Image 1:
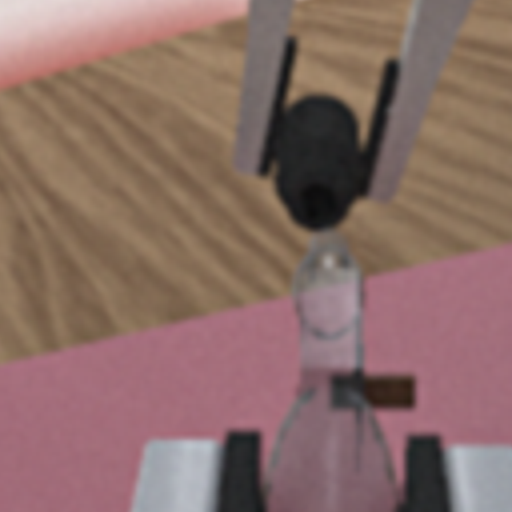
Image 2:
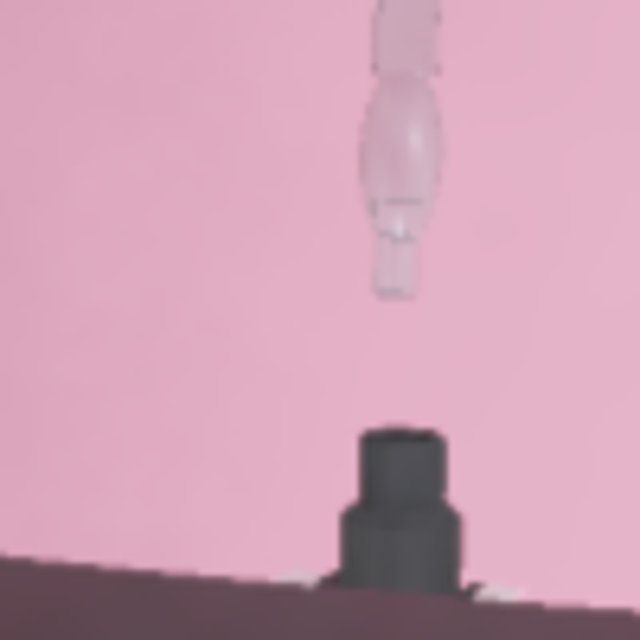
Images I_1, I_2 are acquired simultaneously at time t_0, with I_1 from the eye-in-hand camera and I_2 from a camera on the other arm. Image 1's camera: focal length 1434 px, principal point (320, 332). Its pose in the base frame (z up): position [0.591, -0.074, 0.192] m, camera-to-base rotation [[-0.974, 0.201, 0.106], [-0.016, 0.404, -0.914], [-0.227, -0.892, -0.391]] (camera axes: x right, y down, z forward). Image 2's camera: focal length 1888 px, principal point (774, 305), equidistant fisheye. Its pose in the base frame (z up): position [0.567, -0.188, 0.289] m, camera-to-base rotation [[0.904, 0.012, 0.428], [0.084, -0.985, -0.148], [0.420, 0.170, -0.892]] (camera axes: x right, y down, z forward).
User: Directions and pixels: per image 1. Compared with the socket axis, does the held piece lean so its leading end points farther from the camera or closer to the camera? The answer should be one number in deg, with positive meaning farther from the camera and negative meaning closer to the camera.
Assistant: 1

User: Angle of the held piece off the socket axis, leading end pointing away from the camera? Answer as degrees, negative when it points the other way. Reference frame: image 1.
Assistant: 1

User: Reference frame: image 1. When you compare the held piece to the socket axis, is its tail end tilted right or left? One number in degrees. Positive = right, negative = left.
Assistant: 0
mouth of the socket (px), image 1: (317, 202)
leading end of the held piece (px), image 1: (328, 245)
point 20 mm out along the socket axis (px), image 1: (317, 280)
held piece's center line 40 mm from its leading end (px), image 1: (330, 447)
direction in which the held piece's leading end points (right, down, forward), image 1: [0.00, -0.44, 0.90]
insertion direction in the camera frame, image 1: [0.00, -0.46, 0.89]
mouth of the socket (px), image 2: (403, 433)
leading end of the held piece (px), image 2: (395, 295)
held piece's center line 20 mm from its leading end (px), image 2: (407, 47)
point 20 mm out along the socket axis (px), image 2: (413, 188)
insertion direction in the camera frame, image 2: [-0.06, 0.99, 0.10]
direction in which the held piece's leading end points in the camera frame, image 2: [-0.06, 0.99, 0.11]
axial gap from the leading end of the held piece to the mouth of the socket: 11.3 mm
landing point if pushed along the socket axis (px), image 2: (390, 432)
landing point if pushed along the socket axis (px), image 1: (328, 203)

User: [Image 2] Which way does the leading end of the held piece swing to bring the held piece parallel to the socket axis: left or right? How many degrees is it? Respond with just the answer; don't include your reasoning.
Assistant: 0°
